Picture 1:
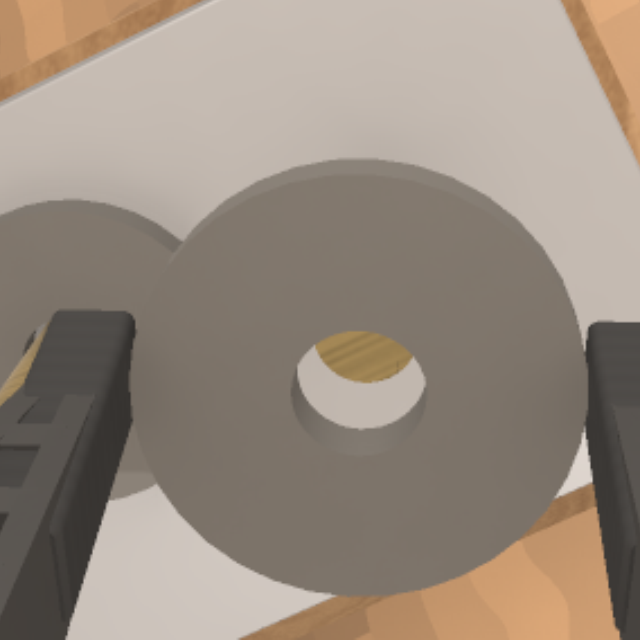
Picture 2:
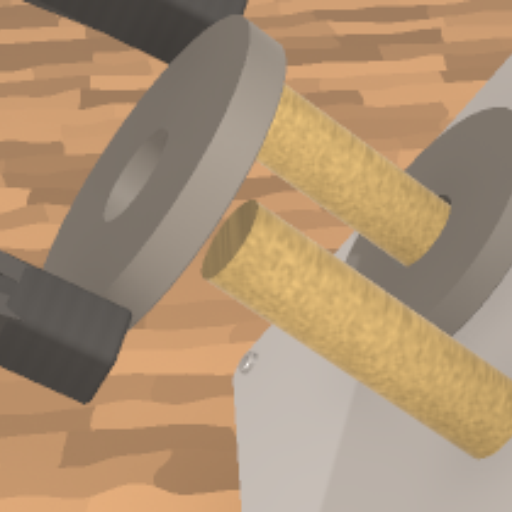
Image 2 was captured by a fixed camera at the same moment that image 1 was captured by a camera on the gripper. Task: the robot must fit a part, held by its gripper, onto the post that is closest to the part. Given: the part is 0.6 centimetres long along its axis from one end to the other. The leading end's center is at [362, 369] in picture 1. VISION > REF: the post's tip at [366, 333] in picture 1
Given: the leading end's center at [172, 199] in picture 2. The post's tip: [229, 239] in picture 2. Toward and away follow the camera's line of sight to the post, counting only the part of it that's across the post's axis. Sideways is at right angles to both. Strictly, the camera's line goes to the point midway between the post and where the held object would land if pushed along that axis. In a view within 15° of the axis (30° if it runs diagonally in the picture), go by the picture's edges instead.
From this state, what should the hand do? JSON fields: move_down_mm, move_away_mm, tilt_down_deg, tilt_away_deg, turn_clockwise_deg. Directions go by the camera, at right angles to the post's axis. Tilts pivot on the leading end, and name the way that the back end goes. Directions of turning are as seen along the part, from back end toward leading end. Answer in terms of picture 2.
{"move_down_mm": 0.0, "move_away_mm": 0.0, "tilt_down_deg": 0, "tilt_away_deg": 0, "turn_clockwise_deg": 0}
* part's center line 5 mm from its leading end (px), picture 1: [359, 391]
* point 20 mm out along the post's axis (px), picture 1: [356, 422]
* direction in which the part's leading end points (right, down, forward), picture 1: [0.01, -0.23, 0.97]
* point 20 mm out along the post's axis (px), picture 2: [97, 149]
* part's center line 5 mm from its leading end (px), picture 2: [139, 177]
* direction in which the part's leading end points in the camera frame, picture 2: [0.80, 0.47, 0.36]
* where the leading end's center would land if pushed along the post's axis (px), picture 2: [229, 239]
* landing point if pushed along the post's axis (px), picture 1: [366, 333]
